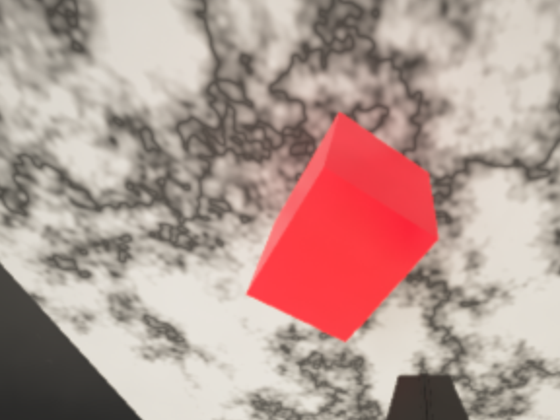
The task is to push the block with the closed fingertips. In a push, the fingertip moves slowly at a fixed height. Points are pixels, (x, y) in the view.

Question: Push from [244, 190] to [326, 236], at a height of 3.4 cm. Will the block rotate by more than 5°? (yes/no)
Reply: no
